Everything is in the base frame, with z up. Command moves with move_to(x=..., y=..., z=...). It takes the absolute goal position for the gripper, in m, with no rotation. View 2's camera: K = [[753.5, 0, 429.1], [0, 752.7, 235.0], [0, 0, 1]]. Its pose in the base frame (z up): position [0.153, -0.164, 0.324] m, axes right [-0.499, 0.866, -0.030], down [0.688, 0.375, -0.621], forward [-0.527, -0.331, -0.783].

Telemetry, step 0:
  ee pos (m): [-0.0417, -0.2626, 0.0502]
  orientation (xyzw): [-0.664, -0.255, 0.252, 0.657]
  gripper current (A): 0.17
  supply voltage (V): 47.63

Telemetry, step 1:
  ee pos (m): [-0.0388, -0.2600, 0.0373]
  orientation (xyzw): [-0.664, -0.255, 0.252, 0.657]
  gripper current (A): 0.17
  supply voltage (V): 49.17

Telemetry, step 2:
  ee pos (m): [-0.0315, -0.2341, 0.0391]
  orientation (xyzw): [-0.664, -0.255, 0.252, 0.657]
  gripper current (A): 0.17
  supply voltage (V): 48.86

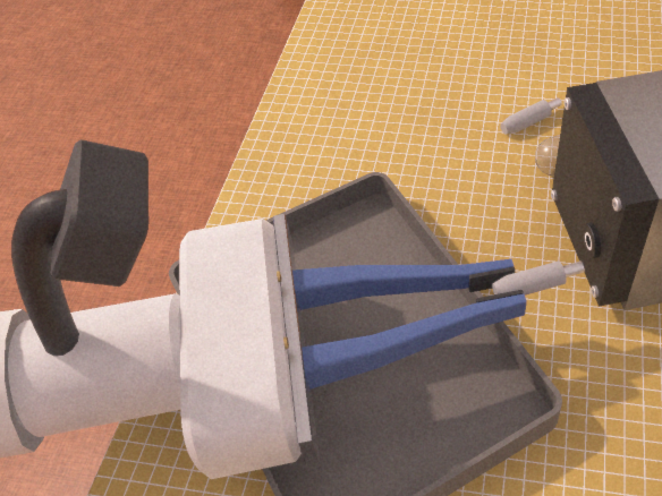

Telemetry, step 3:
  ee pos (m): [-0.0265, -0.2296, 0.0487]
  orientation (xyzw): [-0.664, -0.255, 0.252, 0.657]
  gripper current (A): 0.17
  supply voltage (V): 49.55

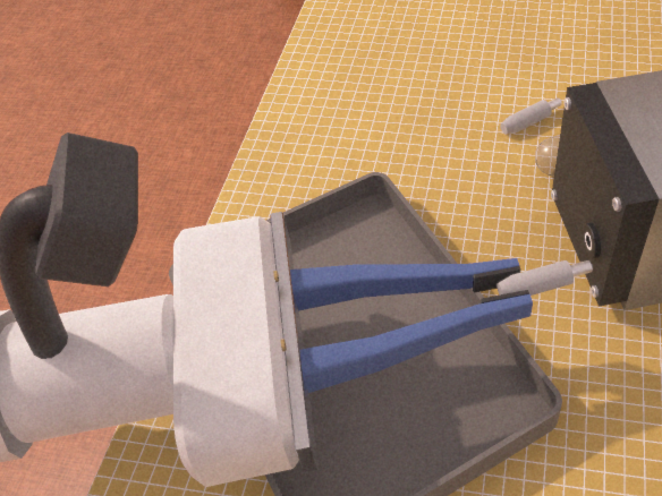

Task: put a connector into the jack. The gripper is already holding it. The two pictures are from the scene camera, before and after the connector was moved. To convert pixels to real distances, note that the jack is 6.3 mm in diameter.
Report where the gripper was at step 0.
[-0.0417, -0.2626, 0.0502]
